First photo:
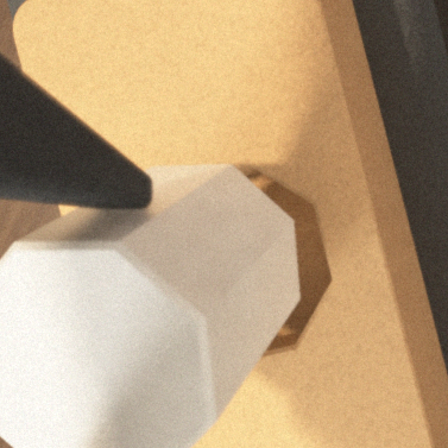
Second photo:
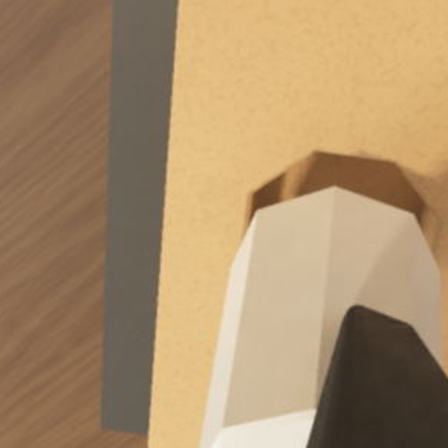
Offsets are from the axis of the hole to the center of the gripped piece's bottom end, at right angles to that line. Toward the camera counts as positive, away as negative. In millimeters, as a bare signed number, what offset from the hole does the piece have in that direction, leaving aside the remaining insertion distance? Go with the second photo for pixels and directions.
3

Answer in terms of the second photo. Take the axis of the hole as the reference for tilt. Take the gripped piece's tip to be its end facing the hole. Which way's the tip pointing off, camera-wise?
Toward the camera.
